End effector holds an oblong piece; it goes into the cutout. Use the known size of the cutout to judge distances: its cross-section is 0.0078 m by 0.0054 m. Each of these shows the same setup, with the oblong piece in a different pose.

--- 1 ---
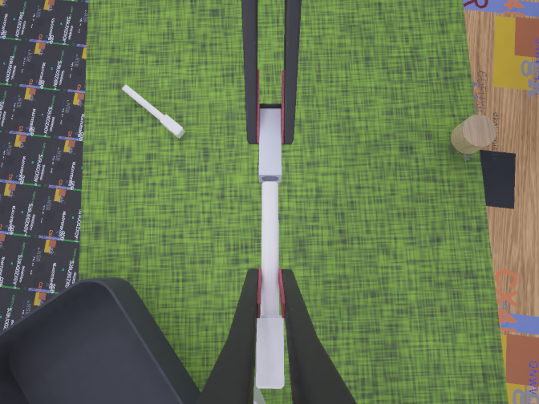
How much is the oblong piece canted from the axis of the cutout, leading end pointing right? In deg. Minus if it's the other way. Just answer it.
0

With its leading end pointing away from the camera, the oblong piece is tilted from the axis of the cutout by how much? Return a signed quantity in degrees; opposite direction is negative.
0

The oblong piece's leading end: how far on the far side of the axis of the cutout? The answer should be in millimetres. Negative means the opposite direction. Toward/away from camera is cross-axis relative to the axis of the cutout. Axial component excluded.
0

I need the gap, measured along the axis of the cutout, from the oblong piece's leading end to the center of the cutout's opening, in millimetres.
3 mm

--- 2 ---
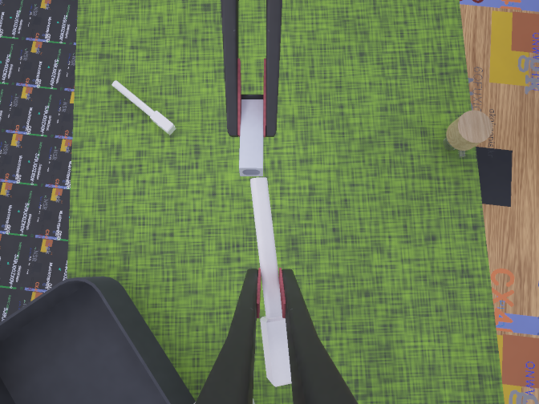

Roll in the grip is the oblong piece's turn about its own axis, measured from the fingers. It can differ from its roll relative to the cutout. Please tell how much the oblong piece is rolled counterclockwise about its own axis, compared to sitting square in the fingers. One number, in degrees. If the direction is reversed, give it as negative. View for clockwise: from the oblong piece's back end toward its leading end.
-15

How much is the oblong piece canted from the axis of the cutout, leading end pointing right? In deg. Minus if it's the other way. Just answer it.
-8

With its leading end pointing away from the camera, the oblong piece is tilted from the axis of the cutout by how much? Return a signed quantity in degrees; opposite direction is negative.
-12

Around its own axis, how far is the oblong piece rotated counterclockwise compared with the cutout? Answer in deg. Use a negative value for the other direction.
-14

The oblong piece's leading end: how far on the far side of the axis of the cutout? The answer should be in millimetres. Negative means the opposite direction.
-2

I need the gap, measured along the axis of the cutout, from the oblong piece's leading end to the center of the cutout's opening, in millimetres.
4 mm

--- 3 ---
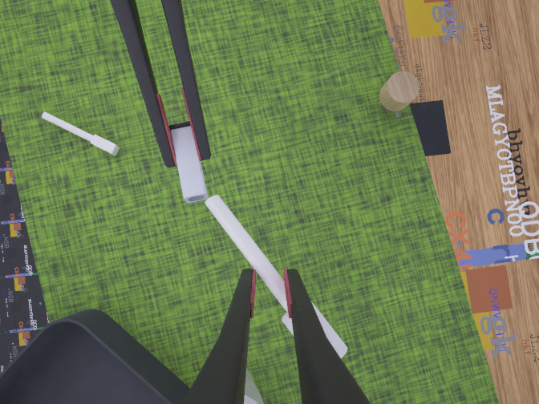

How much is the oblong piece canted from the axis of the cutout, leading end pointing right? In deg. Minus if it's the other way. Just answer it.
-24

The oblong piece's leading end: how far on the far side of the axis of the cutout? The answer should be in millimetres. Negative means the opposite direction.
-8

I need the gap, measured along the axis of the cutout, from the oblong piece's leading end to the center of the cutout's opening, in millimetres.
5 mm

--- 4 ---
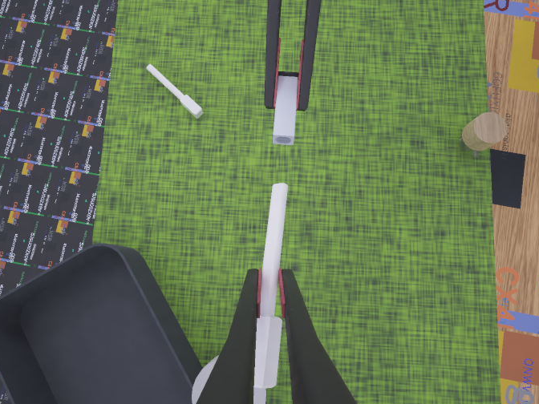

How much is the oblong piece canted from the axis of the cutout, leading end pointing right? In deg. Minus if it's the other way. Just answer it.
2

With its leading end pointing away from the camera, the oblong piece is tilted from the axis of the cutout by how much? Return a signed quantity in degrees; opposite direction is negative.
2

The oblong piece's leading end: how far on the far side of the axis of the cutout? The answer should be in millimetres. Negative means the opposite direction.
-2

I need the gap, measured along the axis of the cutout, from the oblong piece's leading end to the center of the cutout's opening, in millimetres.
26 mm
